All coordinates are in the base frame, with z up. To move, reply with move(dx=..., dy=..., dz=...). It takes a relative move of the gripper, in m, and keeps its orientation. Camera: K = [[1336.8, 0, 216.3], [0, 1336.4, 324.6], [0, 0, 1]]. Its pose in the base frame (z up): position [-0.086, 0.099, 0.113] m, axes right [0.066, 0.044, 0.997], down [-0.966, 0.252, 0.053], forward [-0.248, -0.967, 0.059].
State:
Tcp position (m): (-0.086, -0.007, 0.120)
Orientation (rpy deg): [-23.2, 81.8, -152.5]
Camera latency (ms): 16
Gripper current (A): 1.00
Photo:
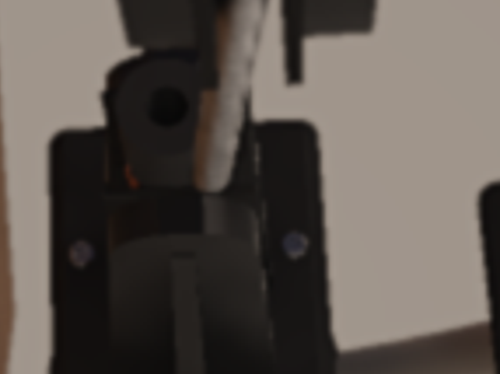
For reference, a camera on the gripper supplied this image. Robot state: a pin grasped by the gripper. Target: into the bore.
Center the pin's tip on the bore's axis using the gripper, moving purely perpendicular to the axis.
move(dx=0.010, dy=-0.005, dz=-0.005)
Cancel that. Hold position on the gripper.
move(dx=0.000, dy=0.000, dz=0.000)
